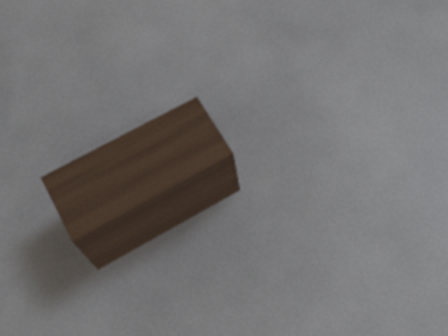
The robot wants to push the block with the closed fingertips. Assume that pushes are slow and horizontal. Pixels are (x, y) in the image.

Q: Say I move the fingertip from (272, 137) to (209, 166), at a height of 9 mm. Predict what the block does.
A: It slides along with almost no turn.
